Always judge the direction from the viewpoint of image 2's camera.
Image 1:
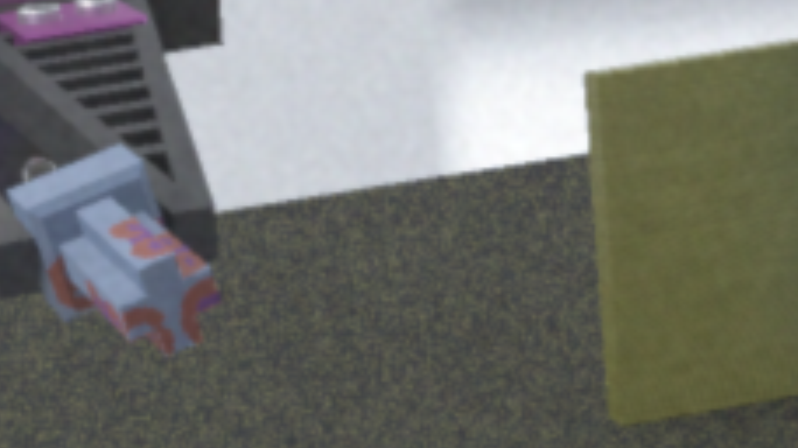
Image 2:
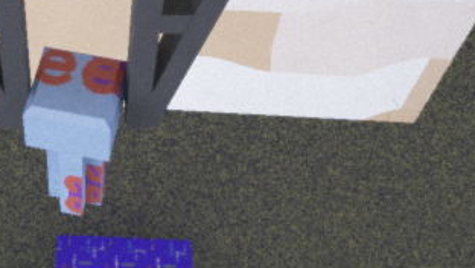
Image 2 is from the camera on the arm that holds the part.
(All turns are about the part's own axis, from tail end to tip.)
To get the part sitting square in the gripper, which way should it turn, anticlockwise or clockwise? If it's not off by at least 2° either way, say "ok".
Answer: Anticlockwise
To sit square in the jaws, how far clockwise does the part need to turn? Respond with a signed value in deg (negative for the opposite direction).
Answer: -13
